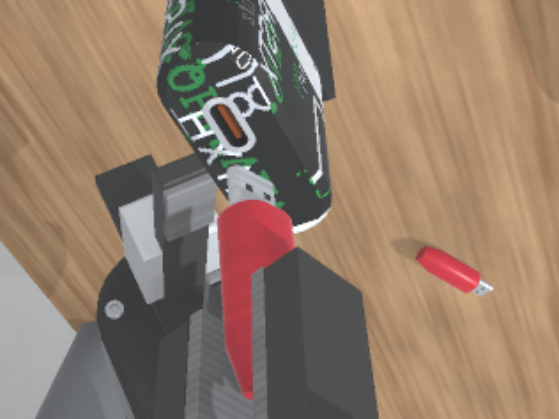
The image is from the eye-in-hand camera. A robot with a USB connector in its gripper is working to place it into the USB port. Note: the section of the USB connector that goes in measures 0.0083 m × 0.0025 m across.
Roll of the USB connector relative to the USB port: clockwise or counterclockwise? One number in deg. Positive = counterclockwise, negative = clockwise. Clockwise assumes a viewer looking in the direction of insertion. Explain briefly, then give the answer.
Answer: Across its leading end, its midline runs from (243, 180) to (256, 172)
Matched to the USB port, that would run from (242, 179) to (258, 174)
So it's rolled about 20° counterclockwise
Answer: 20

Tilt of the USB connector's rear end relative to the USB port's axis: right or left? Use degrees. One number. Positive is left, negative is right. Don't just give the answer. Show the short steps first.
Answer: Leading end at (249, 176)
10 mm back along its center line: (255, 237)
If it were straight, that would be at (250, 227)
The difference has a component of 6.3 px right
At about 7.48 px/mm, that's 6.3 / 7.48 = 0.8 mm
Its rear end leans asin(0.8 / 10) = 5° that way, so its leading end points left
Answer: -5

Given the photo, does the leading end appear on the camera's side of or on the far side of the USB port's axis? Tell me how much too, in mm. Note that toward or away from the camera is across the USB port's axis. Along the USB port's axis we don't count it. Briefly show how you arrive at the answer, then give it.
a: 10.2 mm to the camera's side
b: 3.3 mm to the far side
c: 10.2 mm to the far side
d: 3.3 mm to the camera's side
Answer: Leading end at (249, 176), USB port at (229, 125)
Gap along the axis ≈ 7.3 mm
Pushed straight in, it lands at (249, 143)
Its miss has a component of 17.4 px away from the camera
Scale that way ≈ 5.23 px/mm
Offset = 17.4 / 5.23 = 3.3 mm
Answer: b

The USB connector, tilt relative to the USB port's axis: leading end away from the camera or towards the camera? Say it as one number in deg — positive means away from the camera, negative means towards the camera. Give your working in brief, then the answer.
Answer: If it were straight, the USB connector would be seen about 43° from end-on
It's seen about 55° from end-on
Its rear end leans 55 - 43 = 12° away from the camera, so its leading end points towards the camera
Answer: -12

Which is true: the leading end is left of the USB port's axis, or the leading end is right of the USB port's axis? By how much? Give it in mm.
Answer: Right, 3.1 mm

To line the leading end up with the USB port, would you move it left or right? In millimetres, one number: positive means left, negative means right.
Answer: 3.1
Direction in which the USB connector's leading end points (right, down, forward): [-0.08, -0.77, 0.63]
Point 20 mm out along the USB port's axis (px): (226, 224)
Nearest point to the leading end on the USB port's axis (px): (228, 159)
